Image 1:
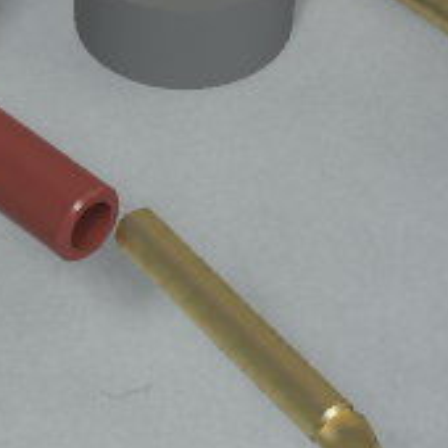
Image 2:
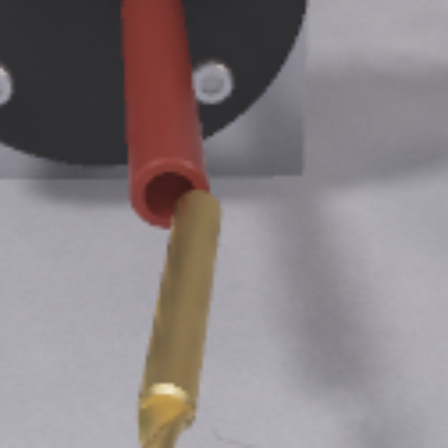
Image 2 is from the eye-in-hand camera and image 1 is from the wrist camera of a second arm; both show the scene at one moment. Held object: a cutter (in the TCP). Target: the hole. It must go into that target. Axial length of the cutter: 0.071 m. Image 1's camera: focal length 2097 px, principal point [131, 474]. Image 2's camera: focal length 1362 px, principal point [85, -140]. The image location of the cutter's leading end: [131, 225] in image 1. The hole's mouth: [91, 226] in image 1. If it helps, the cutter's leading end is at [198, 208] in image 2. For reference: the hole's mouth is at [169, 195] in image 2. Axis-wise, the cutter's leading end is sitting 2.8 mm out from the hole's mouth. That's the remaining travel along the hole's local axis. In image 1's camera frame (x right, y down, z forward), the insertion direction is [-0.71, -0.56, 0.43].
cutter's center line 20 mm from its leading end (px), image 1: [255, 347]
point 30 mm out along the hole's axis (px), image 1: [315, 390]
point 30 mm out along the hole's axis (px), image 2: [187, 380]
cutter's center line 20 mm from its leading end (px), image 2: [180, 325]
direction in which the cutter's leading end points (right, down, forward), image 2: [0.16, -0.29, 0.94]
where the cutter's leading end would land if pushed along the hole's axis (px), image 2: [197, 194]
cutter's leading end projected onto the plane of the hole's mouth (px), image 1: [112, 211]
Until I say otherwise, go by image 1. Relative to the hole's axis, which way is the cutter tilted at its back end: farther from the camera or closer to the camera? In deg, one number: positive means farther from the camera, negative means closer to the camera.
-5.3
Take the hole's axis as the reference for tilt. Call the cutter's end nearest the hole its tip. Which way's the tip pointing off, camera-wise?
Away from the camera.
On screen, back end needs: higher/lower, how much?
Higher, 7.3°
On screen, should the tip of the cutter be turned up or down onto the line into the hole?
down
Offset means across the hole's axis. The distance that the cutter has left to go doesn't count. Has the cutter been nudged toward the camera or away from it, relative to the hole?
Away from it
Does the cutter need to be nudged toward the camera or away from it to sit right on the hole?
Toward it
